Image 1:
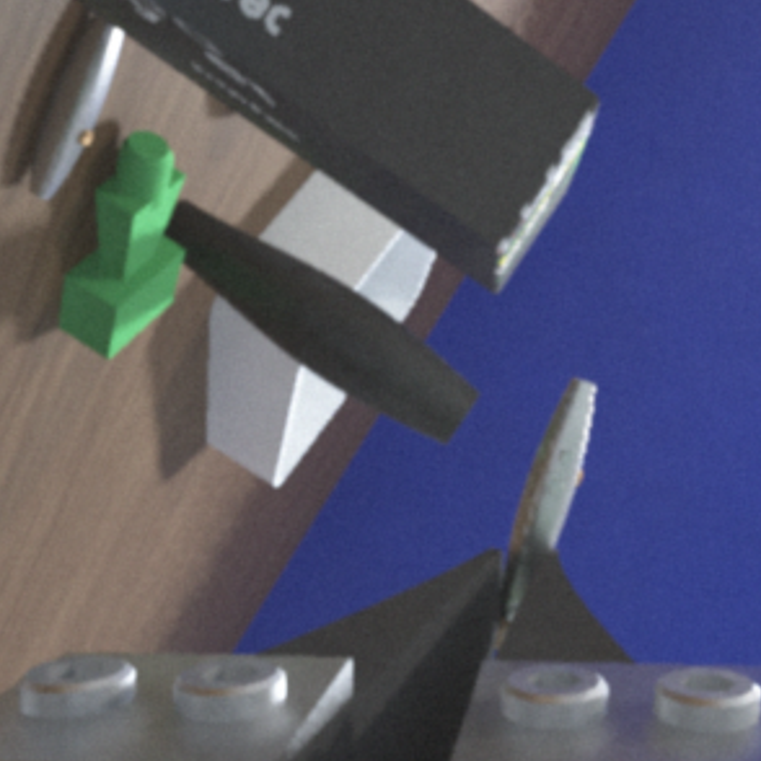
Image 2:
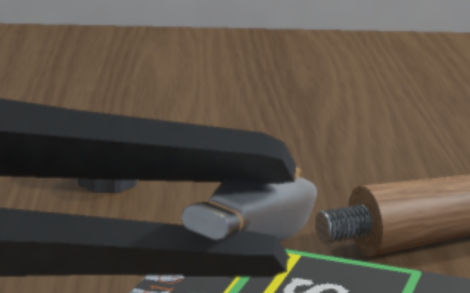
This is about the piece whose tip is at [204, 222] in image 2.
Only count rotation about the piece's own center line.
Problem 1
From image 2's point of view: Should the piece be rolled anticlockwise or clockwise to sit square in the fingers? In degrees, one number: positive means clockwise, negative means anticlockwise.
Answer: -18
